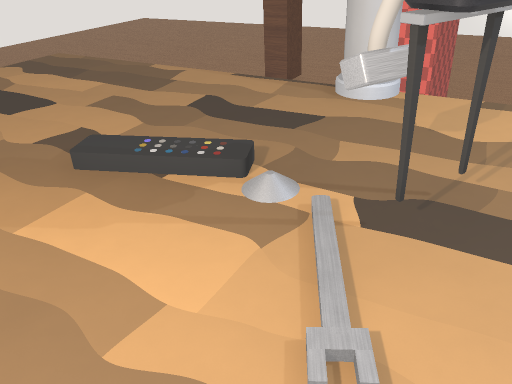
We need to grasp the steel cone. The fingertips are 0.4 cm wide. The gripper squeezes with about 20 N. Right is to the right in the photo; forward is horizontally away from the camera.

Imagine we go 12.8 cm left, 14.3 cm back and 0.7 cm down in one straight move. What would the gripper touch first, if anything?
Nothing
